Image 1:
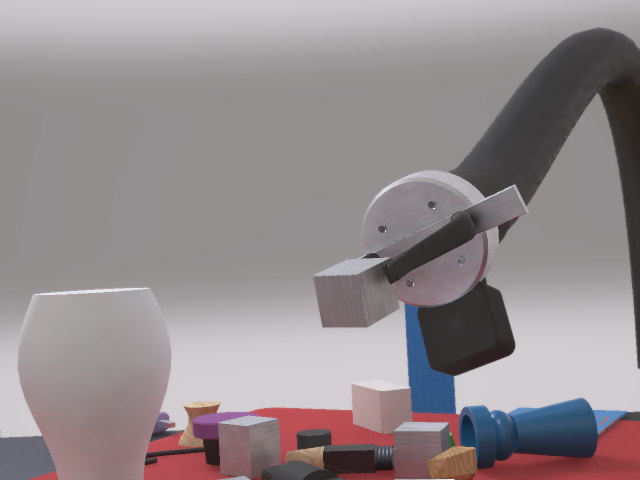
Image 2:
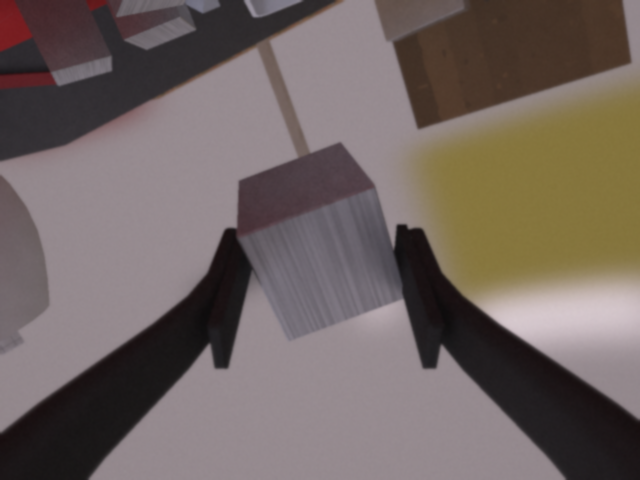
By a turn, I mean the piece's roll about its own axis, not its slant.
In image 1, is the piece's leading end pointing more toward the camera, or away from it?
Toward

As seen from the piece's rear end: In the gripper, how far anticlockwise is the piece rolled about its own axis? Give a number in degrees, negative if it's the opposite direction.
19
